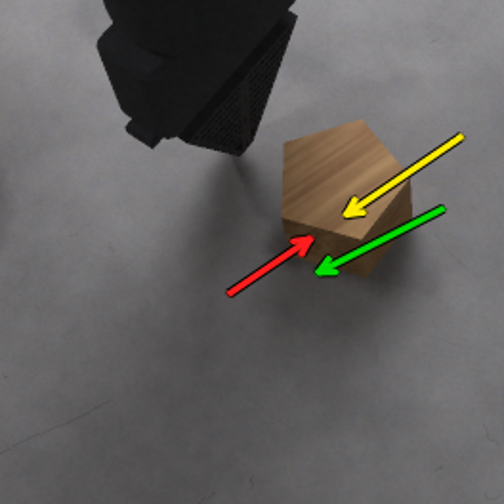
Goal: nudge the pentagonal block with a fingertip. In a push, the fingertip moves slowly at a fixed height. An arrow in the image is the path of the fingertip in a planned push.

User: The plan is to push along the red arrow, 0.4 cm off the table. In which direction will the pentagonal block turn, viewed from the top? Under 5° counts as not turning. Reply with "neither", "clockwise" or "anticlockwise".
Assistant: neither
